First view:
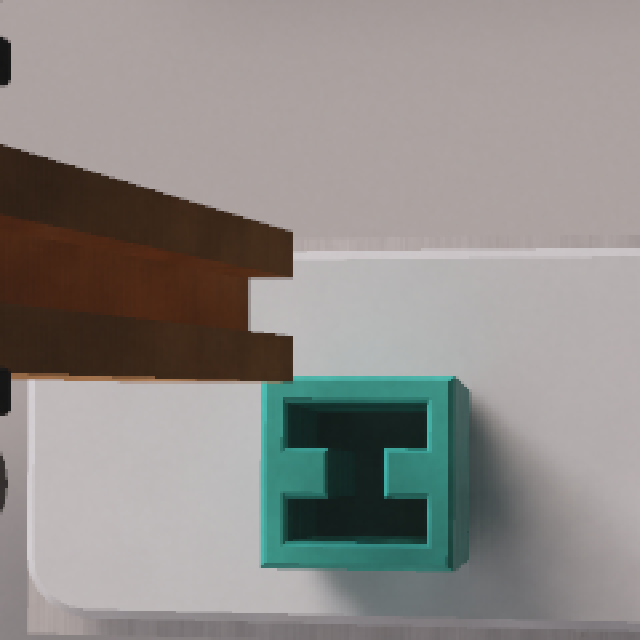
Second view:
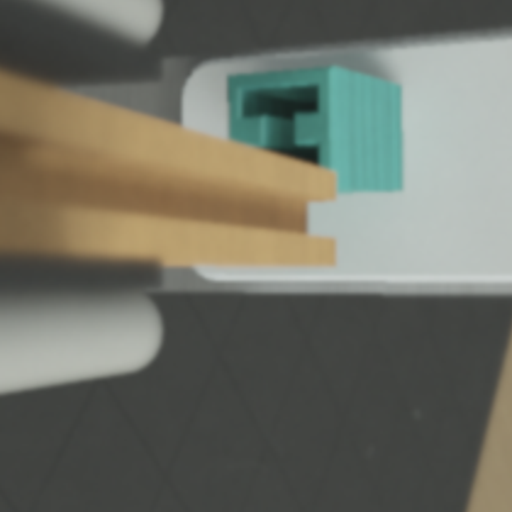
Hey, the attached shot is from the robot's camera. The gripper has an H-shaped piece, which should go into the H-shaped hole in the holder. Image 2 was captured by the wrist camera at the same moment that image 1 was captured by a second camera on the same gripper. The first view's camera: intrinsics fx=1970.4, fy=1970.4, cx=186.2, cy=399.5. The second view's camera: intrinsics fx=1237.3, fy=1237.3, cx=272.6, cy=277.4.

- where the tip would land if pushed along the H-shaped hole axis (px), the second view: [338, 220]
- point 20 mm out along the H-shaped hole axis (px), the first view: [318, 470]
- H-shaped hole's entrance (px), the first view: [355, 472]
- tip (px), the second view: [293, 220]
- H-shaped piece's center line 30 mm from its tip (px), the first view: [32, 280]

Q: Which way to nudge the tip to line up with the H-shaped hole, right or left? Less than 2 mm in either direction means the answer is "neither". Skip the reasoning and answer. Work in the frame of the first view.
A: right

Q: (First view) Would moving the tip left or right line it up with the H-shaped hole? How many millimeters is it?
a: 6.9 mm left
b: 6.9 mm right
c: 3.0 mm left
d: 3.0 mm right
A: b

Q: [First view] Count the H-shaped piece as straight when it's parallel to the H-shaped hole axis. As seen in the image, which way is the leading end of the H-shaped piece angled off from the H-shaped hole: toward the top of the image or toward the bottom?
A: top

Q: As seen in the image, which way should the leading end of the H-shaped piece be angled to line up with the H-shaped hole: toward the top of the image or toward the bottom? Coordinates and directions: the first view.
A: bottom
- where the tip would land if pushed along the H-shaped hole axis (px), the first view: [253, 323]

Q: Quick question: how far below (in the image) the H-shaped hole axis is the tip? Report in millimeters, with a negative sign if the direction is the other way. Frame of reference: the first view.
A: -10.1
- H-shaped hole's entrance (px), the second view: [278, 129]
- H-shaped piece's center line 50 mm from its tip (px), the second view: [39, 184]
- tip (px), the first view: [224, 308]

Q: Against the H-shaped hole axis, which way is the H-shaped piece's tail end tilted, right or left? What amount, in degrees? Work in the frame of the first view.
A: left, 8°
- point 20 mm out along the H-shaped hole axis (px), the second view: [184, 115]

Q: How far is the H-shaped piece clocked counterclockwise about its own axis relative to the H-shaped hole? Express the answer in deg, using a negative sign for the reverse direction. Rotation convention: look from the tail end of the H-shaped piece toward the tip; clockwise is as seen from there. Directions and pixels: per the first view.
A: 0
